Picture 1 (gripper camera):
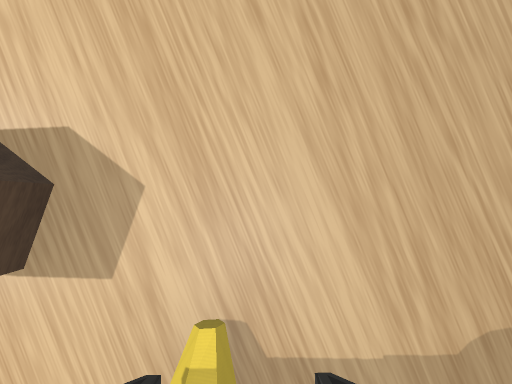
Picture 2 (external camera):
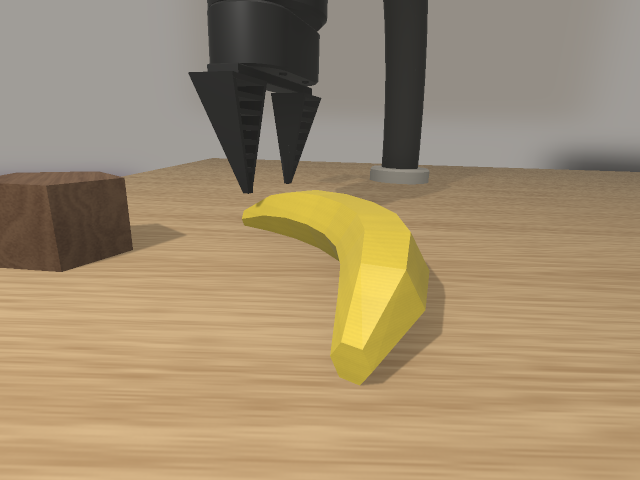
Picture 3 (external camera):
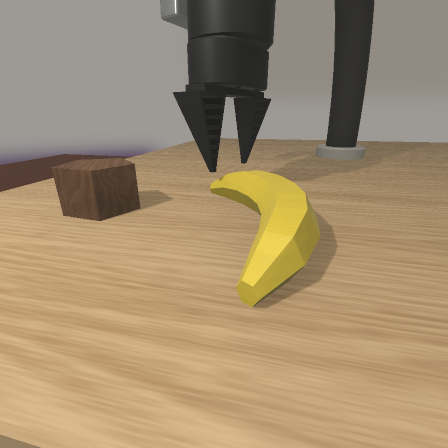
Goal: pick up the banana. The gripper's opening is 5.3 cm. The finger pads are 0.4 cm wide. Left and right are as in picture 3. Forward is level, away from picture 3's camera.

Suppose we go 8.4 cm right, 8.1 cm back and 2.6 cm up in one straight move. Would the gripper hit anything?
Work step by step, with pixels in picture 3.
Path of the gripper's tip: (229, 167) to (349, 152)
Height above the table: 2.6 cm to 5.2 cm
Nothing is in the way.
Answer: No
